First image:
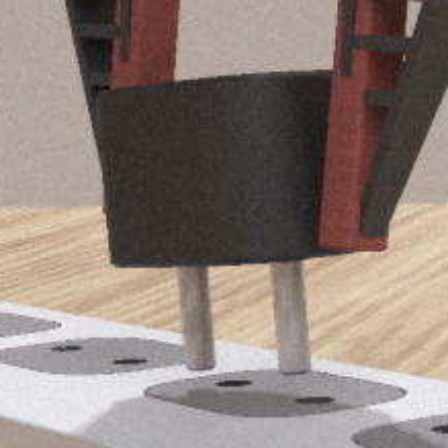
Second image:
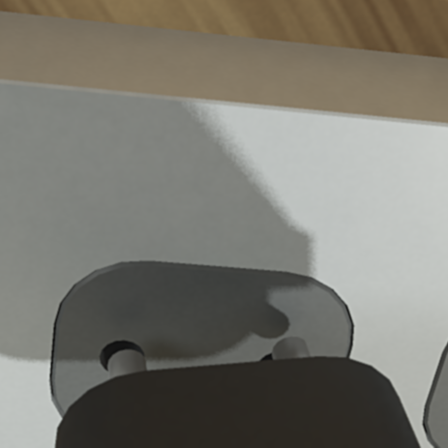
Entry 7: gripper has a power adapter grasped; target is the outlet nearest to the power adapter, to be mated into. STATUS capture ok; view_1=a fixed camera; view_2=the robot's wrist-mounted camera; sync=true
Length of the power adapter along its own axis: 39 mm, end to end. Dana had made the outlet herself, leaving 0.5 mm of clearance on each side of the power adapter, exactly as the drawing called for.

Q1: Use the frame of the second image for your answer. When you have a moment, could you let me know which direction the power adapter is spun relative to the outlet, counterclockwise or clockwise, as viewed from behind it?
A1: Counterclockwise

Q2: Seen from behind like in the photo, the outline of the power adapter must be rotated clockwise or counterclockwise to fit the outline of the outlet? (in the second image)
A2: clockwise

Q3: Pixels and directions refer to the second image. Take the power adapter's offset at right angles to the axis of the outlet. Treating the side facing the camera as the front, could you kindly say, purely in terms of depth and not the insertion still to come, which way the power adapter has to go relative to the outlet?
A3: Toward the back

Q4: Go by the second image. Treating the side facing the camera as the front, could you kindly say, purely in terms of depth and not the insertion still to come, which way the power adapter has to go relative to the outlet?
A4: Toward the back

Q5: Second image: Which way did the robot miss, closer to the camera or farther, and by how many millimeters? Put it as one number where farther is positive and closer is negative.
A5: -4.0 mm

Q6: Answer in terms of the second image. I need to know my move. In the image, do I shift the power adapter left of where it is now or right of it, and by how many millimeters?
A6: Left of it, 1.0 mm

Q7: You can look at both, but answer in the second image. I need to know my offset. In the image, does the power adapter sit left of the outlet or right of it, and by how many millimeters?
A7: Right of it, 1.0 mm

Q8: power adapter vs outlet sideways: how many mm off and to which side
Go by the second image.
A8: 1.0 mm, right

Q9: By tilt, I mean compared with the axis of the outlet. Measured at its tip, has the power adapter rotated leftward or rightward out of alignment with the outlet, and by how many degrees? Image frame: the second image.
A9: Leftward, 4°

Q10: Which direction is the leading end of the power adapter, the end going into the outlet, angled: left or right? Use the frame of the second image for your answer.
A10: left

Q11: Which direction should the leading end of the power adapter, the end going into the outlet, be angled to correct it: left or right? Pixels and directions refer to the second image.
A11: right
